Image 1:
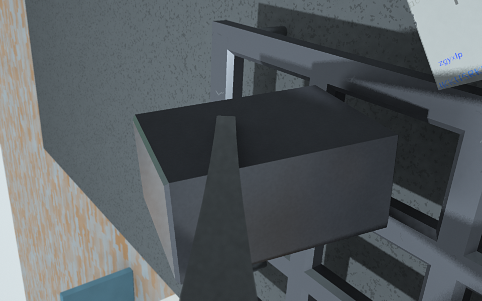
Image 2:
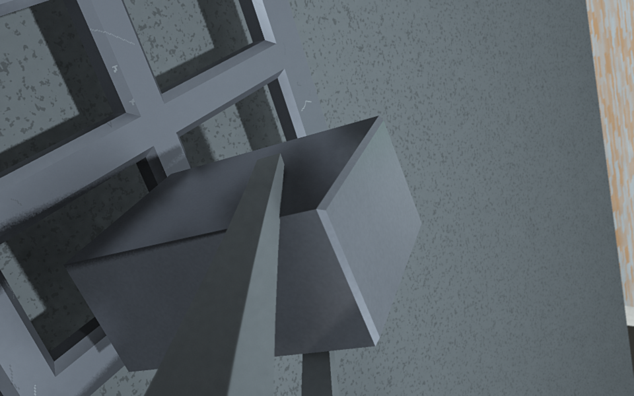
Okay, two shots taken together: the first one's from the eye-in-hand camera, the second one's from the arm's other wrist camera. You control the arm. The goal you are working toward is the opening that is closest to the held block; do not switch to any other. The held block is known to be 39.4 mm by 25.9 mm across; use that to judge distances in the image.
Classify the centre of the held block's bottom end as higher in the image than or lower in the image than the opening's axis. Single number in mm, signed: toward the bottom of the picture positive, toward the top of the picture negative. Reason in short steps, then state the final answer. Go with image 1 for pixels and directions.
Leading end at (351, 149), opening at (378, 157)
Gap along the axis ≈ 9.7 mm
Pushed straight in, it lands at (373, 142)
Its miss has a component of 15.0 px toward the top of the picture
Scale that way ≈ 3.48 px/mm
Offset = 15.0 / 3.48 = 4.3 mm
So: -4.3

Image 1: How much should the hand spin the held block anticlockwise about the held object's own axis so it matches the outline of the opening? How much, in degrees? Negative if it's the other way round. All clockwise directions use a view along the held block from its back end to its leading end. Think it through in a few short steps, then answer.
Across its leading end, its midline runs from (348, 187) to (354, 109)
Matched to the opening, that would run from (348, 187) to (354, 109)
So it's rolled about 0°
So: 0

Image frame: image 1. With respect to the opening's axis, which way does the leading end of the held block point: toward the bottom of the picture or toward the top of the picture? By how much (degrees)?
5 deg down

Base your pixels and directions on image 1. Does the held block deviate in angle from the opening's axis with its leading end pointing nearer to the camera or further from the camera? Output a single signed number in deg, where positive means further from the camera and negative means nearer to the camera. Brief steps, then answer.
If it were straight, the held block would be seen about 43° from end-on
It's seen about 60° from end-on
Its back end leans 60 - 43 = 17° further from the camera, so its leading end points nearer to the camera
So: -17
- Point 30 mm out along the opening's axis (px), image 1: (302, 182)
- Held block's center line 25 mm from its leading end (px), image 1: (268, 167)
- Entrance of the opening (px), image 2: (107, 253)
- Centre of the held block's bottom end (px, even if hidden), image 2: (148, 265)
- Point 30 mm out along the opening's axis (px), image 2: (196, 265)
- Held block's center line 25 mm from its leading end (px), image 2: (242, 246)
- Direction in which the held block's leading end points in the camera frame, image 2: [-0.87, 0.20, 0.44]
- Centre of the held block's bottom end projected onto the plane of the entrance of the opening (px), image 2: (122, 261)
